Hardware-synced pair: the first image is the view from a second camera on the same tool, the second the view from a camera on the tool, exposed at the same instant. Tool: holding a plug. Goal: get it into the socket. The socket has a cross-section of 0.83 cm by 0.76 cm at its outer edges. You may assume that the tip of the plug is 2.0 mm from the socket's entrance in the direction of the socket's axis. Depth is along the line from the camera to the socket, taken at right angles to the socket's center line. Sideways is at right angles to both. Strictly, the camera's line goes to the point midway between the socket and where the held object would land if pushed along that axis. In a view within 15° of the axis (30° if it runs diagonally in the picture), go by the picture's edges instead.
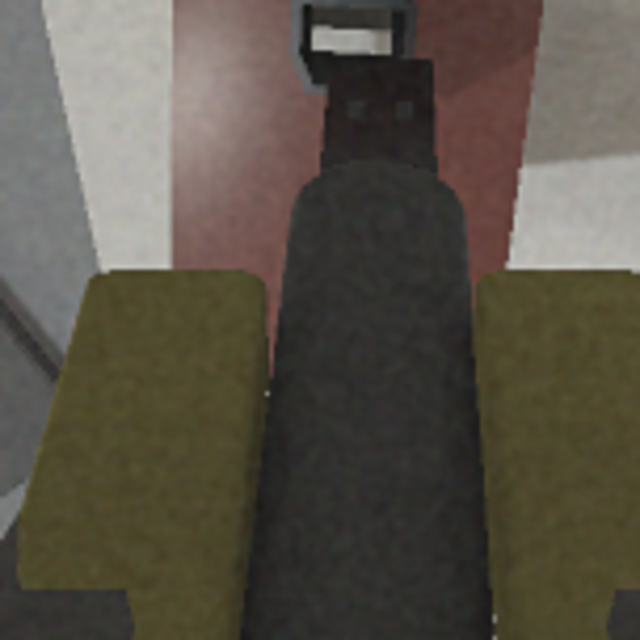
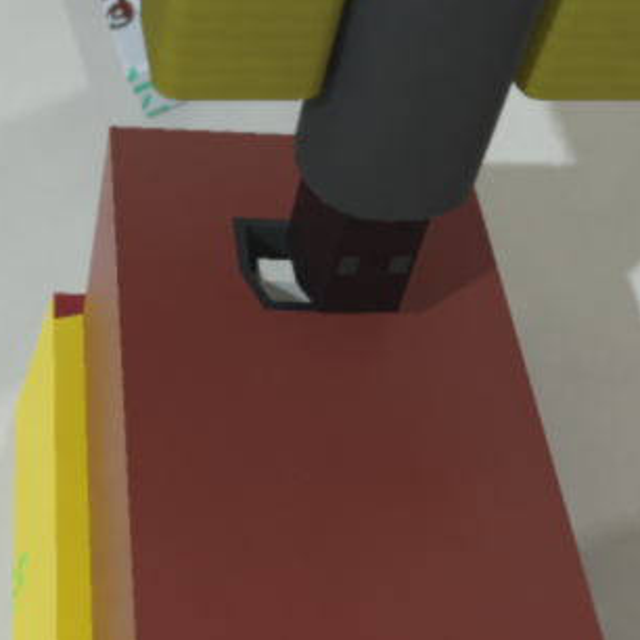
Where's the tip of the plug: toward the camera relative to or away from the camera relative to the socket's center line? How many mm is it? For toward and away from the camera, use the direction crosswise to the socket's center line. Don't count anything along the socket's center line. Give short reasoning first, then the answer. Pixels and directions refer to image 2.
Image 2: tip at x=347, y=276, socket at x=303, y=264
Image 1: tip at x=381, y=94, socket at x=351, y=47
Let g be the gap along the axis, d the offset away from image 2's camera, and s the offset to the right in image 2
s ≈ 3.3 mm
In image 2 it looks 0.1 mm out along the axis: 0.69 g + 0.72 d - 0.01 s = 0.1
In image 1 it looks 3.5 mm out along the axis: 0.61 g - 0.73 d + 0.3 s = 3.5
Solving: g = 2.0 mm, d = -1.8 mm
So: toward, 1.8 mm
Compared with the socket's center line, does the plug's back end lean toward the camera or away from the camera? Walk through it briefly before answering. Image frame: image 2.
Tip at x=347, y=276
20 mm back along its center line: x=407, y=79
If it were straight, that would be at x=413, y=72
The difference has a component of 7.8 px toward the camera
At about 9.8 px/mm, that's 7.8 / 9.8 = 0.8 mm
Its back end leans asin(0.8 / 20) = 2° that way, so its tip points away from the camera
So: toward
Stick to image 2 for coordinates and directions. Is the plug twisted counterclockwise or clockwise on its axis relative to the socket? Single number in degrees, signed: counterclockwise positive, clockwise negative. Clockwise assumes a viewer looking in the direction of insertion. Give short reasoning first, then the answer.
Across its tip, its midline runs from x=293, y=277 to x=401, y=275
Matched to the socket, that would run from x=293, y=274 to x=402, y=278
So it's rolled about 4° counterclockwise
So: 4
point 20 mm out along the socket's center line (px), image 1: x=346, y=255
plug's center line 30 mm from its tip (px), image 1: x=370, y=501
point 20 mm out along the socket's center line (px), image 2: x=361, y=66
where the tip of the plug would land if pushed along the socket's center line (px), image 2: x=342, y=293
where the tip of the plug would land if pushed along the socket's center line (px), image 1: x=381, y=77
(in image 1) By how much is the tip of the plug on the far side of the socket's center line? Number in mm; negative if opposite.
2.9
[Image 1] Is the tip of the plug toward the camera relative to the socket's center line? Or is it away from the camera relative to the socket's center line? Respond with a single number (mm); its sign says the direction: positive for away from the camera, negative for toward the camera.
2.9
